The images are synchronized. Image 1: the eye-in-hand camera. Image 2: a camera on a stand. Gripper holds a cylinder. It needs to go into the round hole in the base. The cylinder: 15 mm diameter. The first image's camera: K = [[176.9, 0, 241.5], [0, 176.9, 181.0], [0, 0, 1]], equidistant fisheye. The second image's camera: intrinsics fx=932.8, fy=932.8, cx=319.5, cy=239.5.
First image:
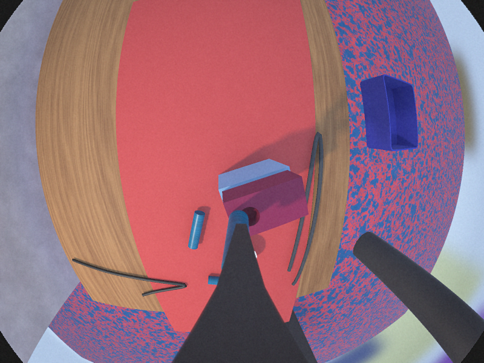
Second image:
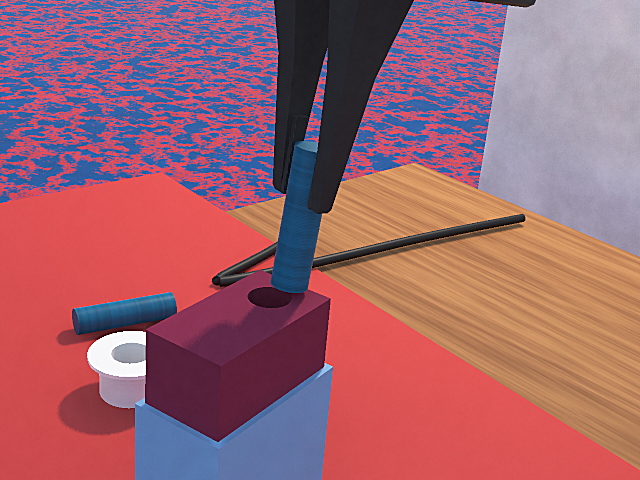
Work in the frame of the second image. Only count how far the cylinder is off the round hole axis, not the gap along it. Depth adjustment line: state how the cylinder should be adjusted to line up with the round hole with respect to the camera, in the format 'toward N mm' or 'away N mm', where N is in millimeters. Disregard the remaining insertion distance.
toward 5.4 mm
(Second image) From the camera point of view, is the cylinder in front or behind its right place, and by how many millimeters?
Behind, 5.4 mm
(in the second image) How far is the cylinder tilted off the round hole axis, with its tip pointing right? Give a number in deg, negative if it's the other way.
-6
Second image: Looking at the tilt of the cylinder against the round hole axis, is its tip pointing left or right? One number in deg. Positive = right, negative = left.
-6
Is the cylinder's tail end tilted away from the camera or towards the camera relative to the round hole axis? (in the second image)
Away
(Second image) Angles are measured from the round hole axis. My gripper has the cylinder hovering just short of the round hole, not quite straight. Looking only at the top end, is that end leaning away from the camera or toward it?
Away from the camera.
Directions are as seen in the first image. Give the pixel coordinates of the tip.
[238, 219]
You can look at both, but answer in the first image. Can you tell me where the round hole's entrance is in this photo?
[249, 216]
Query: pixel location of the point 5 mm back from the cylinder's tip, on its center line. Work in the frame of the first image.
[238, 221]
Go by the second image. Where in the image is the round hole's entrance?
[269, 297]
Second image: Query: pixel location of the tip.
[289, 284]
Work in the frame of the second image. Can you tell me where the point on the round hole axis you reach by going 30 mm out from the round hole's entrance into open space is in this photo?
[274, 227]
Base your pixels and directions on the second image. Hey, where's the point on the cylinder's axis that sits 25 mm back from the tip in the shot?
[300, 226]
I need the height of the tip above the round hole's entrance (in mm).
3.3
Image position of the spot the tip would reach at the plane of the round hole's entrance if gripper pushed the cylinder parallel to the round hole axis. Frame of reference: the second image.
[288, 292]
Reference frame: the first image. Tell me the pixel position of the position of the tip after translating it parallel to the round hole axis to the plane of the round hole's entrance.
[238, 217]
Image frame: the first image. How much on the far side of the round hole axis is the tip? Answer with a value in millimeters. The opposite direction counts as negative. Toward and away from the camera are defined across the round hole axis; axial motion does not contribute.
-2.9
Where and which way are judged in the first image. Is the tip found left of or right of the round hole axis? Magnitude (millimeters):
8.6 mm left
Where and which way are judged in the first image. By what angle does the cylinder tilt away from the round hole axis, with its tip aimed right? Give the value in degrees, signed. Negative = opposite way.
7
